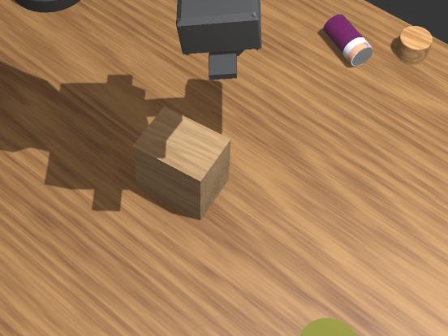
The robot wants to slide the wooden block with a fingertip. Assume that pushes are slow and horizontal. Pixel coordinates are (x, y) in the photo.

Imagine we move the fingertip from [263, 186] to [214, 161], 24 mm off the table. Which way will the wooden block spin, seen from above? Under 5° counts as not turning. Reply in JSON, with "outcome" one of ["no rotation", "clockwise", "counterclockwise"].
{"outcome": "counterclockwise"}
